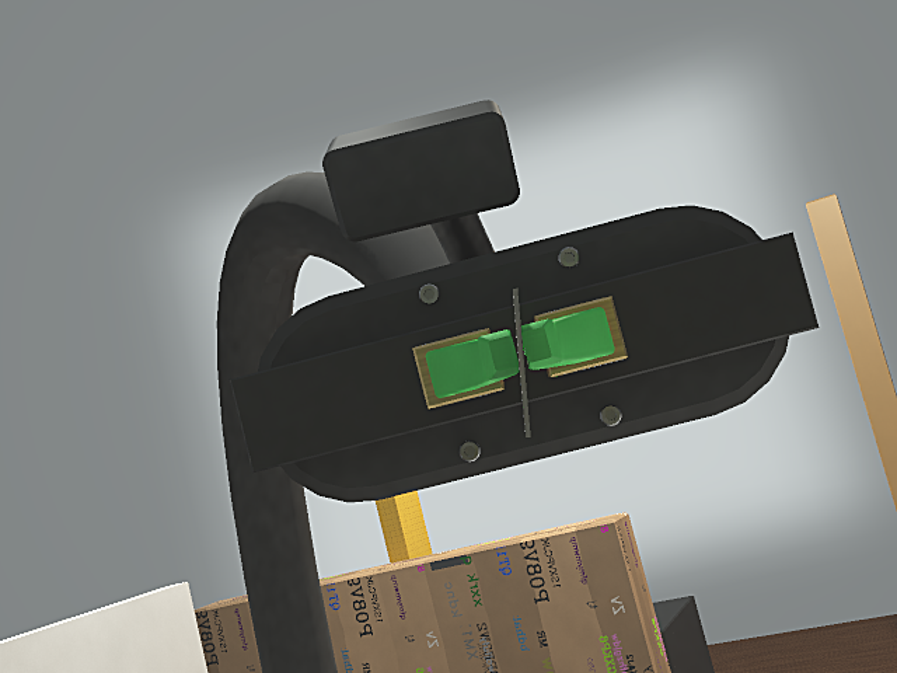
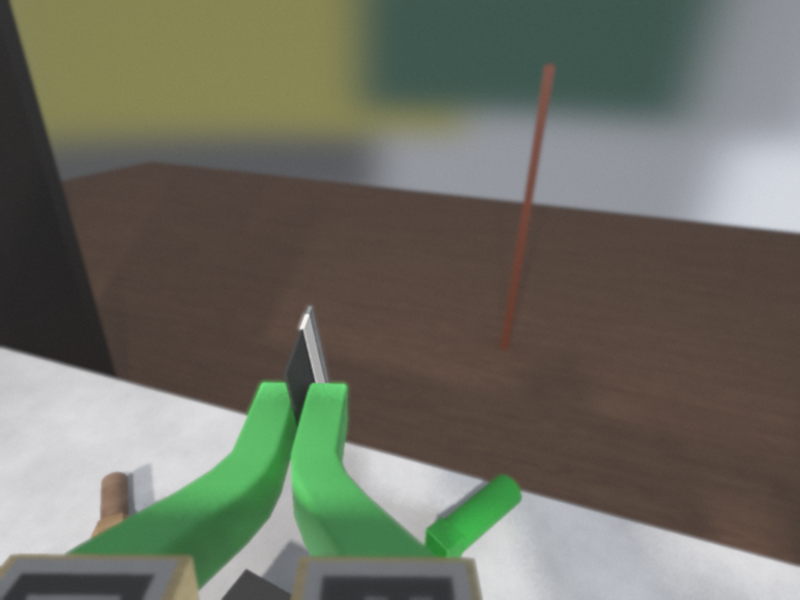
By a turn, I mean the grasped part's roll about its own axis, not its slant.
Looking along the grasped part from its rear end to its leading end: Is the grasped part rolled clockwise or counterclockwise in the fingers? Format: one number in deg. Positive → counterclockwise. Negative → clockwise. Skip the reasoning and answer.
10
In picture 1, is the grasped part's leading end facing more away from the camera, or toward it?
Toward
